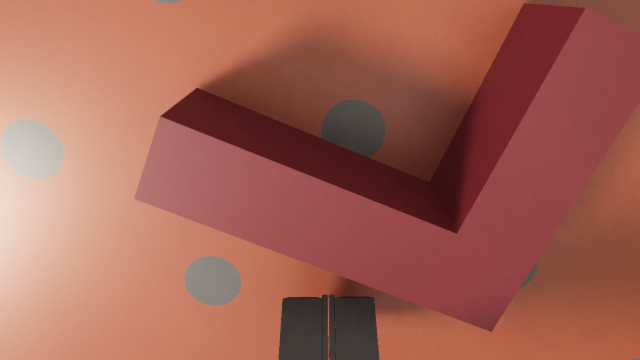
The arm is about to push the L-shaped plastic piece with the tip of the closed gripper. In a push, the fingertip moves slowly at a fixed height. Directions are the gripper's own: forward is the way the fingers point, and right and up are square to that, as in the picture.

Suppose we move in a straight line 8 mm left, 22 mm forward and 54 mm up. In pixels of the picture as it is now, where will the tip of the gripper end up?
(285, 78)

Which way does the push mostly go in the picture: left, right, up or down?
up

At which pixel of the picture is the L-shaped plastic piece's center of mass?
(405, 176)

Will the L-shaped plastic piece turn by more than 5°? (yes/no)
yes
